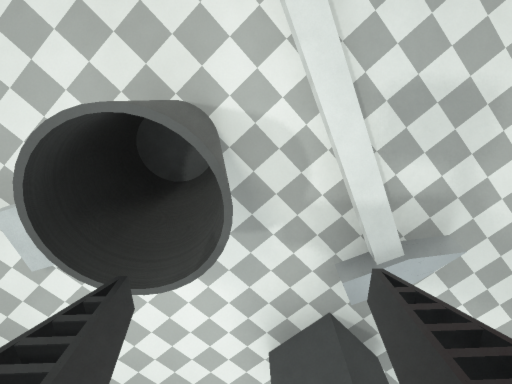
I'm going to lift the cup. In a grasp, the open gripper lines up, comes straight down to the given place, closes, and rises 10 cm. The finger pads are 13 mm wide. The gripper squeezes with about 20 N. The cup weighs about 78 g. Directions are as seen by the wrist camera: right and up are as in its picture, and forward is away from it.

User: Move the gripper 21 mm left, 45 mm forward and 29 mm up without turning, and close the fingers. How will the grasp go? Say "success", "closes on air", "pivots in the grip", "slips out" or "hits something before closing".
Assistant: success

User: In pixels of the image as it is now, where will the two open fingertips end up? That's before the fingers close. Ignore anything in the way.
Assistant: (124, 198) and (289, 194)

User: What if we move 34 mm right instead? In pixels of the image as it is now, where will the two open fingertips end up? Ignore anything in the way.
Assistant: (237, 292) and (474, 285)

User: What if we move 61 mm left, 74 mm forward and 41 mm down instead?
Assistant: (73, 324) and (212, 319)

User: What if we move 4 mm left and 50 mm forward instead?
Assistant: (165, 259) and (324, 254)
